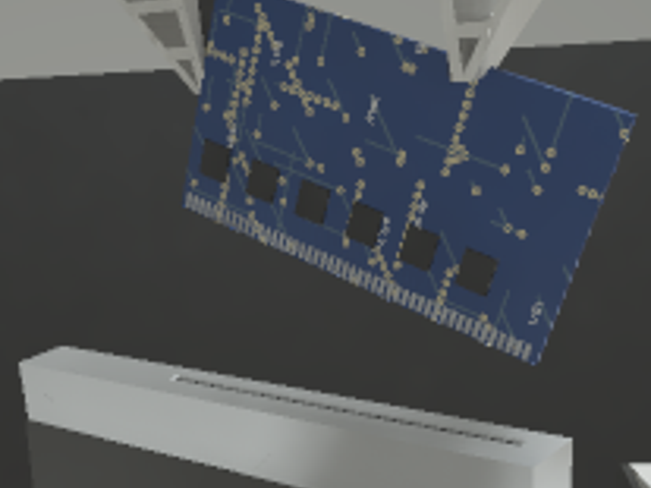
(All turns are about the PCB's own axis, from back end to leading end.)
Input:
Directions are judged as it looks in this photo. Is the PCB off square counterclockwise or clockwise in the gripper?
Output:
counterclockwise

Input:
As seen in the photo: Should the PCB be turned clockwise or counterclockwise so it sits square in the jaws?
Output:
clockwise

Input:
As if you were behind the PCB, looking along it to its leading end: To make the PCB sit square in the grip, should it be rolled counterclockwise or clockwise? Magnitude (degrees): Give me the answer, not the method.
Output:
5 deg clockwise

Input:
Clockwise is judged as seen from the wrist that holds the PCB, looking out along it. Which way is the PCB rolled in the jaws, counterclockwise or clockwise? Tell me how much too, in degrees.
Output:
5 deg counterclockwise
